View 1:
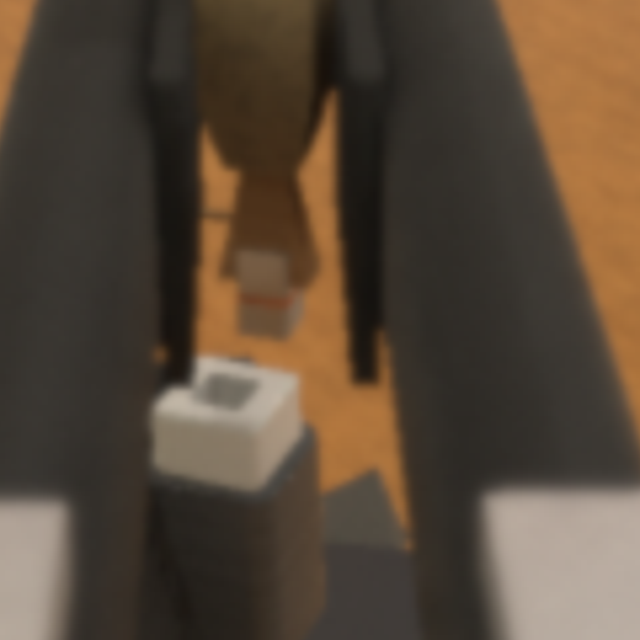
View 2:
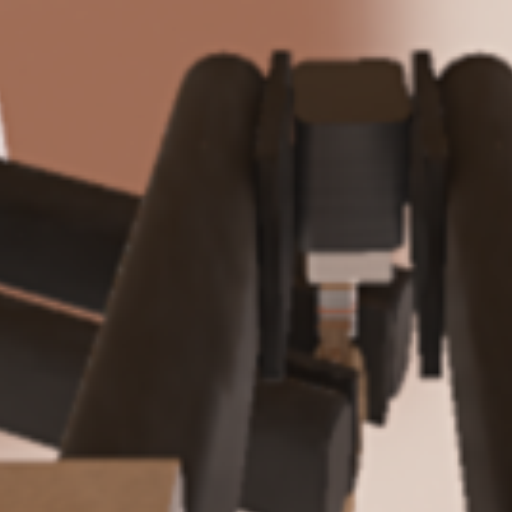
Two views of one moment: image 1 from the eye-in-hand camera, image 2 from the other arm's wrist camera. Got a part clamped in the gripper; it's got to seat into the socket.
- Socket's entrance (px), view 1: (225, 391)
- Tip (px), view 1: (270, 325)
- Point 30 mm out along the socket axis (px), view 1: (204, 61)
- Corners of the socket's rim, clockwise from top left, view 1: (211, 370), (264, 381), (239, 412), (185, 400)
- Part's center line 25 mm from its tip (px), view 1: (265, 41)
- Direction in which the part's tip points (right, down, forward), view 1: [0.02, 0.91, 0.41]
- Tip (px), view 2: (337, 278)
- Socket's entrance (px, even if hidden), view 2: (347, 257)
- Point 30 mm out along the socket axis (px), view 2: (344, 429)
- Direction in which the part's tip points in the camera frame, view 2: [0.02, -0.79, -0.62]
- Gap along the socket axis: 7.8 mm
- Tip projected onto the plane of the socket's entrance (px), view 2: (338, 230)
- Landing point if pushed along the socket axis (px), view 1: (275, 407)
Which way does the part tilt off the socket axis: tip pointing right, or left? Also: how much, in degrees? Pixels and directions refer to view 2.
0°
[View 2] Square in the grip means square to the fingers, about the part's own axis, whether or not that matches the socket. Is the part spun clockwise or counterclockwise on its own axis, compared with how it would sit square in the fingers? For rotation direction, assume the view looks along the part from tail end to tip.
Clockwise
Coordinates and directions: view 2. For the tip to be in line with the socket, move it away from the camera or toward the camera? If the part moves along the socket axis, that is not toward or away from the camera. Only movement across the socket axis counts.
Toward
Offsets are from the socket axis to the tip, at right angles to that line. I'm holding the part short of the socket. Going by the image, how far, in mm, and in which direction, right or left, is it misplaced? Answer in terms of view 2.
1.2 mm, left
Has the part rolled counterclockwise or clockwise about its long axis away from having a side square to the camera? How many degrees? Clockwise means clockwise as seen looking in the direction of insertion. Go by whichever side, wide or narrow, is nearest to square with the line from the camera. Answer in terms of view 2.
Unclear from this view: somewhere between 9° clockwise and 28° counterclockwise. A closer look or another angle would help.
